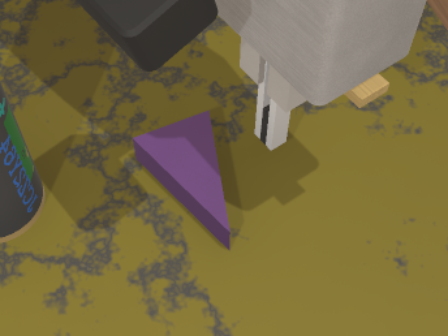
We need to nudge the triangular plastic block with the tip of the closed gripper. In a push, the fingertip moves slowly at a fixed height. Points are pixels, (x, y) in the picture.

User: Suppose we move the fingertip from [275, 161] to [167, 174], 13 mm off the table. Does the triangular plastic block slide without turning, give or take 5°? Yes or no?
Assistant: No
